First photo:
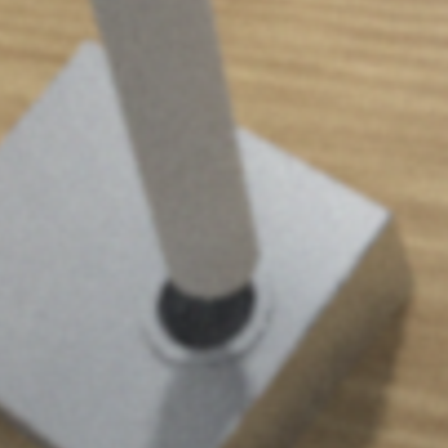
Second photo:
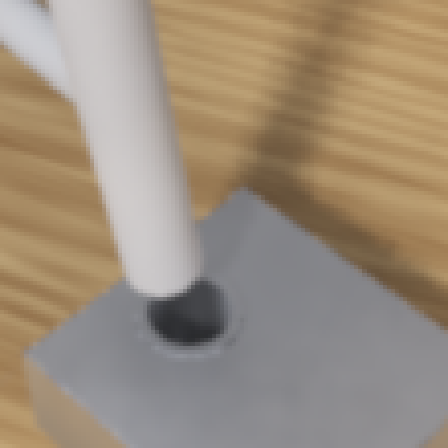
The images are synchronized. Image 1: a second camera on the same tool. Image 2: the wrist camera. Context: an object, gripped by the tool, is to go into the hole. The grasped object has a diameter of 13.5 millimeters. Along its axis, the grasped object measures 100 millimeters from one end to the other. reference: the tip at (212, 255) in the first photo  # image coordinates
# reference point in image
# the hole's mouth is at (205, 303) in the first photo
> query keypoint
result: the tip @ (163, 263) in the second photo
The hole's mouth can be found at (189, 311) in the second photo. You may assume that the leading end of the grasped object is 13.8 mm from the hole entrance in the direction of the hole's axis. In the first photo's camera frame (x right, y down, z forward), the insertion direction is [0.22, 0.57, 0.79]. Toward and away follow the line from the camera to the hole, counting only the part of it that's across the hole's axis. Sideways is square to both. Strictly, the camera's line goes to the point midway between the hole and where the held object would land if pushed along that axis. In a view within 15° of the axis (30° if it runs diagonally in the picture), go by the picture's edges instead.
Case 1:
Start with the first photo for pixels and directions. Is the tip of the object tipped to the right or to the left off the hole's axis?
Left
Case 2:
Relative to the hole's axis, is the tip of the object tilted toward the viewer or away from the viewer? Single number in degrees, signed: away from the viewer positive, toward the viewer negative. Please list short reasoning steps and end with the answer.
Tip at (212, 255)
30 mm back along its center line: (180, 122)
If it were straight, that would be at (153, 148)
The difference has a component of 10.9 px away from the viewer
At about 6.75 px/mm, that's 10.9 / 6.75 = 1.6 mm
Its rear end leans asin(1.6 / 30) = 3° that way, so its tip points toward the viewer
Answer: -3
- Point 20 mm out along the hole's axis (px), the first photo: (169, 242)
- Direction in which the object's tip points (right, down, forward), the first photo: [0.11, 0.68, 0.73]
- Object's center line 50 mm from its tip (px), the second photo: (116, 71)
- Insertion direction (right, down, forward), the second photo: [-0.01, 0.75, 0.66]
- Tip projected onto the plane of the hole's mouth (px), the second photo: (164, 311)
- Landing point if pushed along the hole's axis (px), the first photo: (235, 296)
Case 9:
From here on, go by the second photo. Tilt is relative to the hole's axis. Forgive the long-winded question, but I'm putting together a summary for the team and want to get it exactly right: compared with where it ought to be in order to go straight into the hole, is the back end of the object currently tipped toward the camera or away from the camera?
Toward
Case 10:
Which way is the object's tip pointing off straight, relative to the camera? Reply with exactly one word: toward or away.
away
